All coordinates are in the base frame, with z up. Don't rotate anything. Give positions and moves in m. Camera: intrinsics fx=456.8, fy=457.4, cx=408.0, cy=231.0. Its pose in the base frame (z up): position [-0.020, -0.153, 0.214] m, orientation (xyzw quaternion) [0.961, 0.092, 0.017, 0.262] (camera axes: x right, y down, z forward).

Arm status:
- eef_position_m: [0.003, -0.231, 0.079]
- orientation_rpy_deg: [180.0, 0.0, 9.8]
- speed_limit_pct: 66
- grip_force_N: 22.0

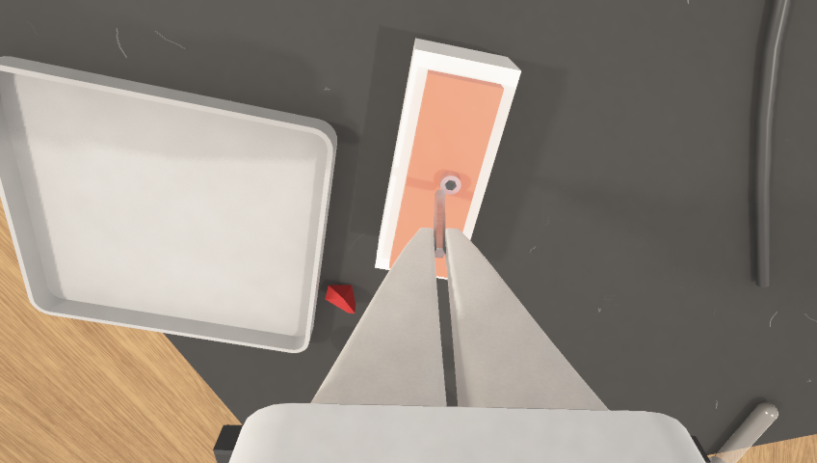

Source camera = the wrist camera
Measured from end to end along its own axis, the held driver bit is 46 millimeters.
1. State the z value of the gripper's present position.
0.079
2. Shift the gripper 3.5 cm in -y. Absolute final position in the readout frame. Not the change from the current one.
[0.003, -0.266, 0.079]
